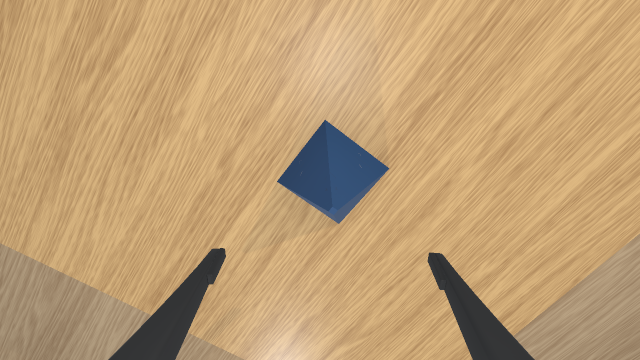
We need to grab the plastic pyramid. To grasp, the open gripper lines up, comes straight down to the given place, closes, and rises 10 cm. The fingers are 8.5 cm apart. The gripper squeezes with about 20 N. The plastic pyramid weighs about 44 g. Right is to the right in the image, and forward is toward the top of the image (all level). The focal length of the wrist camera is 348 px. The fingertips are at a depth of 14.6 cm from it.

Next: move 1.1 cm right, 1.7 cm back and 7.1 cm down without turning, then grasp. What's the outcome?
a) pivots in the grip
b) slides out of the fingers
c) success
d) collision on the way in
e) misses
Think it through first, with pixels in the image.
Open fingertips: [277, 208] and [413, 211]
Their height above the table: 1.9 cm
Way in: clear.
The fingers overlap it by 1.4 cm from their tips.
They meet a corner or a slope.
That's too steep for friction to hold.
Answer: b

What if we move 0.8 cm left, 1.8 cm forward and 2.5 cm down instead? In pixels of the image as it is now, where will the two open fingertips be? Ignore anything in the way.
[218, 187] and [400, 191]

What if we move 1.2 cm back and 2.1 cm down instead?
[240, 248] and [413, 251]

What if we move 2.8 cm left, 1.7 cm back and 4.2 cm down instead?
[199, 233] and [353, 236]

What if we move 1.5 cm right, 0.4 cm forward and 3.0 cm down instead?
[271, 210] and [443, 213]
